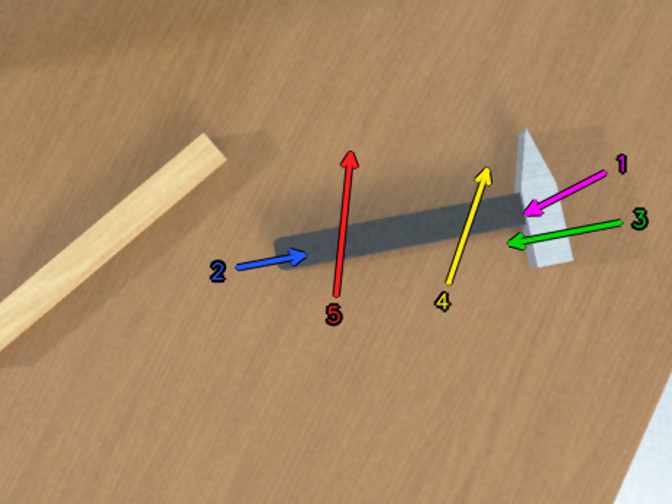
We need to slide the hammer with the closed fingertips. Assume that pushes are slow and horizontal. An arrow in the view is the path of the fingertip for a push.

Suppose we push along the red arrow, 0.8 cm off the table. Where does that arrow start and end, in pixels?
From (336, 295) to (350, 154)

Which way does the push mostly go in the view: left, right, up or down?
up

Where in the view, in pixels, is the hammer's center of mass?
(524, 212)

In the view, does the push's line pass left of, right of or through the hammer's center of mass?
Left of it

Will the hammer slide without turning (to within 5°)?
No
